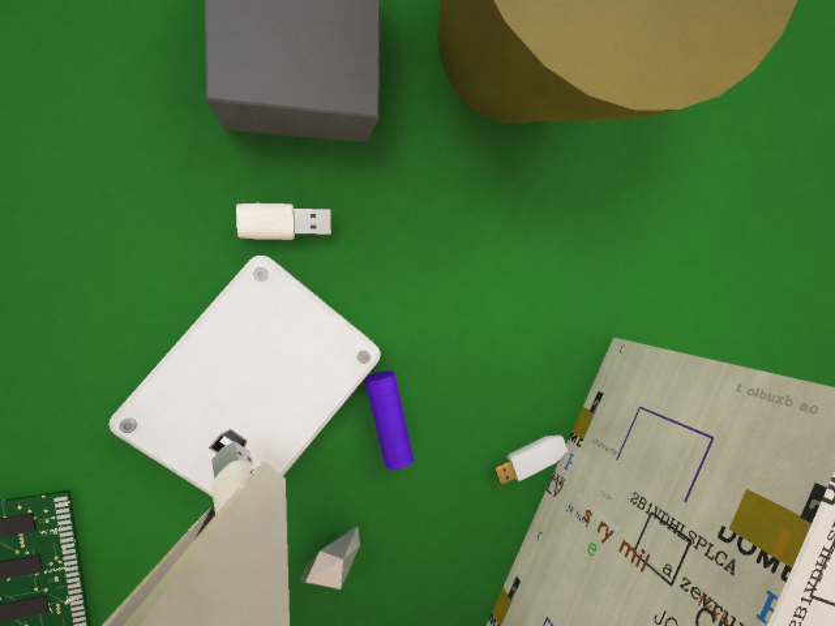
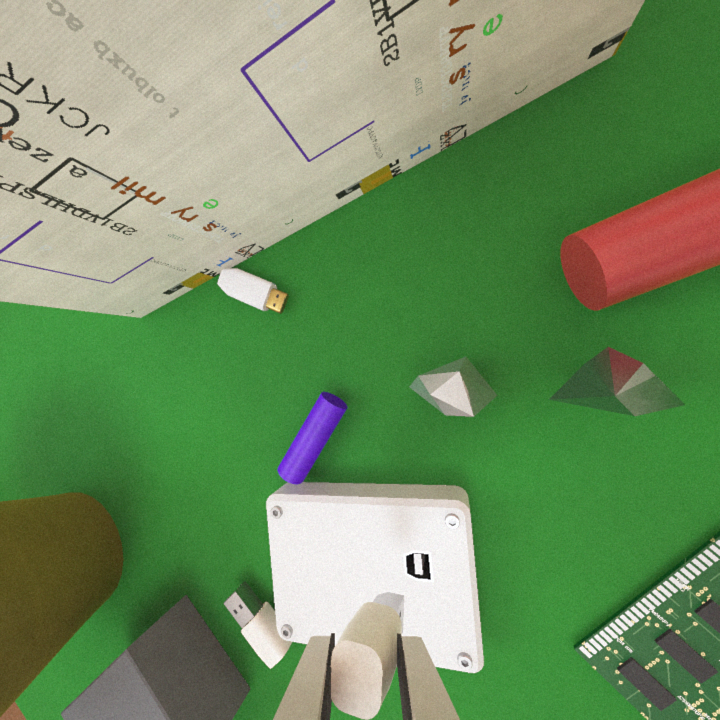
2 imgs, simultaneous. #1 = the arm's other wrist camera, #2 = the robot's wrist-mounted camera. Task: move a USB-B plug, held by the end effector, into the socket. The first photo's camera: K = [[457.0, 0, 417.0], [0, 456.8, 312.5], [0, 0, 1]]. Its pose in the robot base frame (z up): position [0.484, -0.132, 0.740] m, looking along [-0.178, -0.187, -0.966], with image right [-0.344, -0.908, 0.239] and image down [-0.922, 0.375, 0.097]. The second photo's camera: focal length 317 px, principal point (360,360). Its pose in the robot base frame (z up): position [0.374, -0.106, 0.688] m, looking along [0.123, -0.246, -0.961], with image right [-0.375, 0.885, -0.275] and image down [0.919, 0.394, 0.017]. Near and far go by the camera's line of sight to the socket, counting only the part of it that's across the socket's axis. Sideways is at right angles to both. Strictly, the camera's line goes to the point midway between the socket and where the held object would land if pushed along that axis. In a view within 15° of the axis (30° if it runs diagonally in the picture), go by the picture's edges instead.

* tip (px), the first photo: (232,455)
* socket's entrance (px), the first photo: (230,445)
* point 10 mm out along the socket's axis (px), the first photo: (224,458)
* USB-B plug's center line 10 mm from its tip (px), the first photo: (236,475)
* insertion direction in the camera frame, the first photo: [-0.24, -0.10, 0.97]
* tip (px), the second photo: (390,609)
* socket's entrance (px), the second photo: (418,565)
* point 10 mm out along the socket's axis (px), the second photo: (414,588)
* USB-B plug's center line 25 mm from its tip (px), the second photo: (362,665)
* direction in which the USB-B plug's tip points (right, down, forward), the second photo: [0.30, 0.29, 0.91]
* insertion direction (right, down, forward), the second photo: [0.27, -0.02, 0.96]
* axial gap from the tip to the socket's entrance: 18.8 mm
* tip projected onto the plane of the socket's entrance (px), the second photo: (401,564)
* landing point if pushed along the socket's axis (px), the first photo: (241,432)
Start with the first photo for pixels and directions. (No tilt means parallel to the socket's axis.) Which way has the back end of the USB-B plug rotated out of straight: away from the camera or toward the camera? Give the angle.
Away from the camera, 5°
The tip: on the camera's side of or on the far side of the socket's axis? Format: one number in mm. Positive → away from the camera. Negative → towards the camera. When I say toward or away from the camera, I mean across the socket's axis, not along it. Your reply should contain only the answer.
-5.1
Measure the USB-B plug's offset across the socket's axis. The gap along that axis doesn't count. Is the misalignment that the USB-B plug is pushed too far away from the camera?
No
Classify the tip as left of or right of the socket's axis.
right
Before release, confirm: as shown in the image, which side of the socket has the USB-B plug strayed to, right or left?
Right
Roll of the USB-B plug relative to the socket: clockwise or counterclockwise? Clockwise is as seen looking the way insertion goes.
clockwise
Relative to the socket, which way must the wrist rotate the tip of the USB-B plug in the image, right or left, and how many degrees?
Right, 17 degrees
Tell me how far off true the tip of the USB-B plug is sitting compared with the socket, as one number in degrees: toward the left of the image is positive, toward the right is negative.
17°
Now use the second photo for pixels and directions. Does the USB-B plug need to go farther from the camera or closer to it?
Closer to the camera, by 1.5 mm.
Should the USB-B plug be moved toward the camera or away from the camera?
toward the camera
